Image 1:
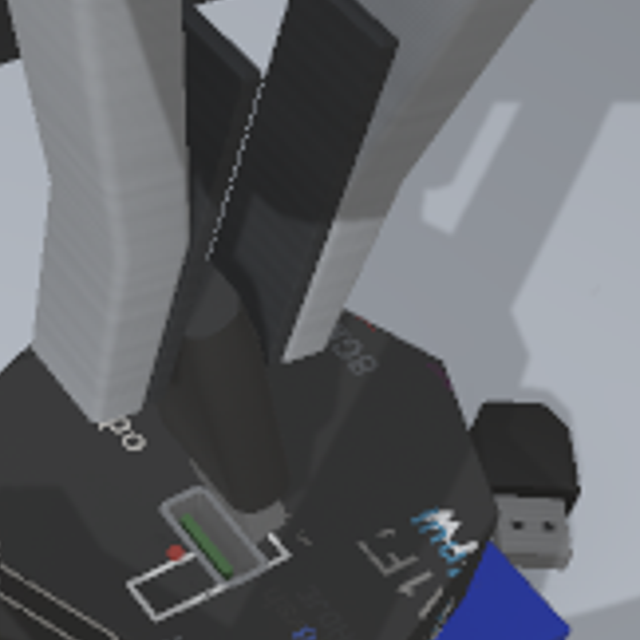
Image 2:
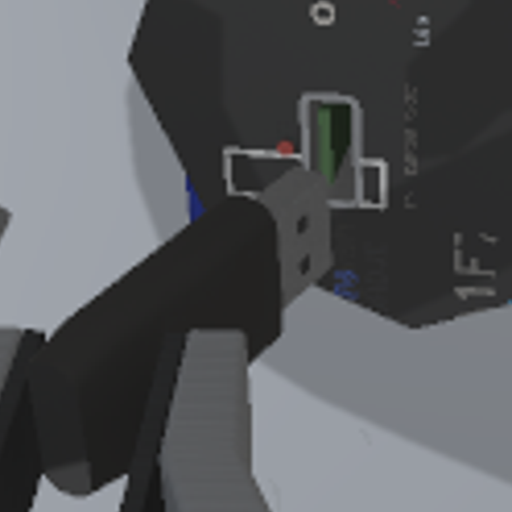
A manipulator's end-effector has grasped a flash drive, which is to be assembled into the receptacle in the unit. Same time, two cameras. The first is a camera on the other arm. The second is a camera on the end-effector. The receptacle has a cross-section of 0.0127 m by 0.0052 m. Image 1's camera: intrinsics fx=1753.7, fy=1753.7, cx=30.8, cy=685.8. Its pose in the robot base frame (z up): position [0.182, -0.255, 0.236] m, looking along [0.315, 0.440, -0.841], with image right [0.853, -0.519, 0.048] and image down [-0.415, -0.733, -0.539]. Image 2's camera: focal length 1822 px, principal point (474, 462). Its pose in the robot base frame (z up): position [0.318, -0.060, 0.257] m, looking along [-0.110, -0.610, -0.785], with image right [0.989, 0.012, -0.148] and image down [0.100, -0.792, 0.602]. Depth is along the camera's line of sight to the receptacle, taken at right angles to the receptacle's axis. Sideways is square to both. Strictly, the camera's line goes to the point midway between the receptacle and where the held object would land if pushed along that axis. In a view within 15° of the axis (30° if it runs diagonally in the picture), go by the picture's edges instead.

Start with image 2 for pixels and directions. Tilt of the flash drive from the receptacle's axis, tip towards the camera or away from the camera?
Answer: Towards
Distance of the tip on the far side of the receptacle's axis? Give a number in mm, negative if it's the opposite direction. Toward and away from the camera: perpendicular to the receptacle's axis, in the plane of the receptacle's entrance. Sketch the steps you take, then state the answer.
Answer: Image 2: tip at (314, 216), receptacle at (331, 151)
Image 1: tip at (240, 497), receptacle at (213, 536)
Let g be the gap along the axis, d the offset away from image 2's camera, and s the offset to the right in image 2
s ≈ 1.2 mm
In image 2 it looks 7.4 mm out along the axis: 0.51 g + 0.86 d = 7.4
In image 1 it looks 4.9 mm out along the axis: 0.62 g - 0.73 d + 0.29 s = 4.9
Solving: g = 10.3 mm, d = 2.5 mm
Answer: 2.5
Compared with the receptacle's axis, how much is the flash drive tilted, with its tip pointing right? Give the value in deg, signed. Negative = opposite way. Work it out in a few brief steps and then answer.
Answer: Tip at (314, 216)
30 mm back along its center line: (154, 350)
If it were straight, that would be at (249, 366)
The difference has a component of 93.9 px left
At about 10.03 px/mm, that's 93.9 / 10.03 = 9.4 mm
Its rear end leans asin(9.4 / 30) = 18° that way, so its tip points right
Answer: 18
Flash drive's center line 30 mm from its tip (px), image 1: (199, 360)
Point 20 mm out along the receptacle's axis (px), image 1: (238, 424)
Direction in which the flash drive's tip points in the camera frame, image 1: [0.24, 0.35, 0.91]
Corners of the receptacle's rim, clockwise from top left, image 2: (307, 99), (352, 103), (355, 201), (312, 198)
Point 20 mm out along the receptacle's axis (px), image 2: (292, 239)
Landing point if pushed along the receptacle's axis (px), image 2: (333, 172)
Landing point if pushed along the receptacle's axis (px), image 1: (227, 552)
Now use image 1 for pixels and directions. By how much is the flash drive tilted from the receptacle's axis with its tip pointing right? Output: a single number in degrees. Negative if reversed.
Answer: 14
